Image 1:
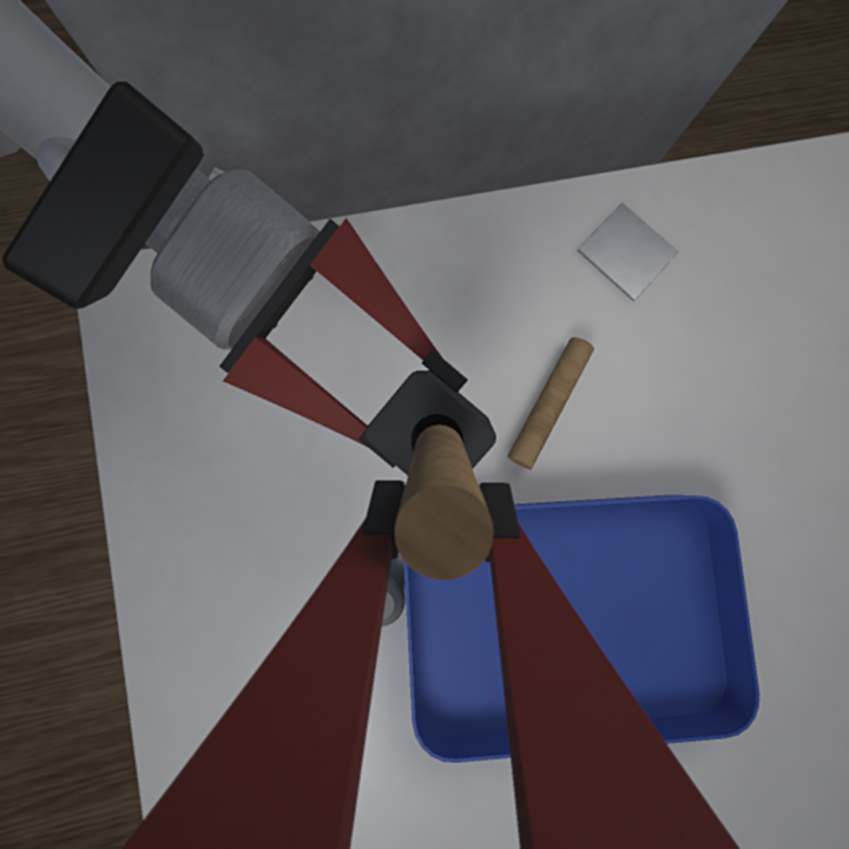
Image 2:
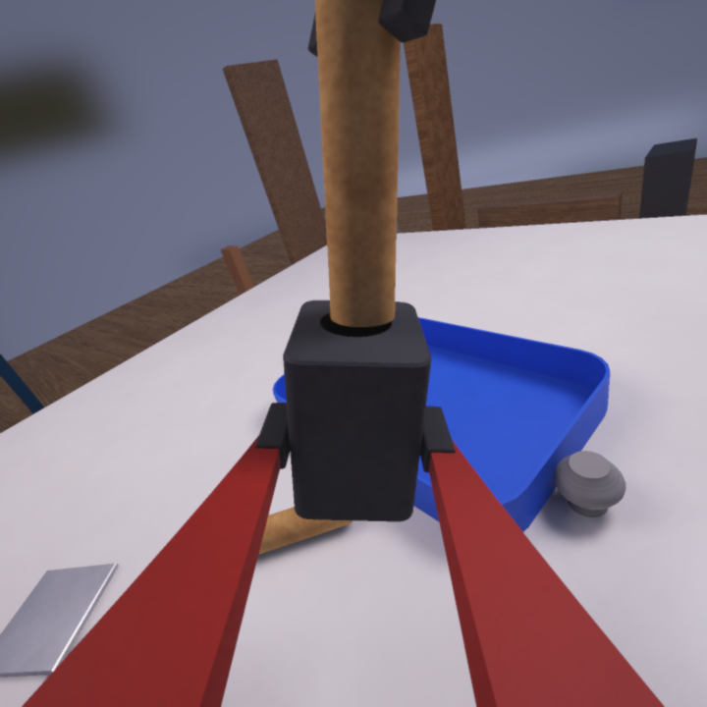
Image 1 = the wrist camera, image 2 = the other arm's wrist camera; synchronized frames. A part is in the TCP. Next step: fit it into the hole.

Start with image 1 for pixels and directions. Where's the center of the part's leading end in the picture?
(439,449)
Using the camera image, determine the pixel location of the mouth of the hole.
(436,440)
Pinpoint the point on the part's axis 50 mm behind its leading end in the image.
(440,472)
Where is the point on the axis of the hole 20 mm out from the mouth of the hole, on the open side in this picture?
(433,447)
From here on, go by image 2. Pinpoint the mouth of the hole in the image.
(355,321)
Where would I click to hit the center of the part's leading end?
(362,315)
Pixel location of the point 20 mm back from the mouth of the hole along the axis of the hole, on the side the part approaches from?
(356,263)
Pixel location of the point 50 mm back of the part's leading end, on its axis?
(360,153)
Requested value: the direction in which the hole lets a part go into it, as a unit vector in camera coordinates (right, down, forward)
[-0.02, 0.89, 0.46]
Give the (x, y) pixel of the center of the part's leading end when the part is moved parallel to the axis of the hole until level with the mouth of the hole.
(362,318)
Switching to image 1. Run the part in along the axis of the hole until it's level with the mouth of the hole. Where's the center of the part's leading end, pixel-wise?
(439,448)
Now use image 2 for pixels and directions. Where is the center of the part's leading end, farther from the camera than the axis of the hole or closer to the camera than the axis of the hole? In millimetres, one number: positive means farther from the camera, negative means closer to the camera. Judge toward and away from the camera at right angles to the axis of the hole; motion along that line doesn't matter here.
3
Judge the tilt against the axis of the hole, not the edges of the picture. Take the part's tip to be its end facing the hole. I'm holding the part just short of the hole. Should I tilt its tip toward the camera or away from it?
Away from the camera.
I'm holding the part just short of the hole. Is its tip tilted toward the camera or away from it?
Toward the camera.
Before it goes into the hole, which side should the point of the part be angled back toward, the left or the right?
It should be angled back toward the left.
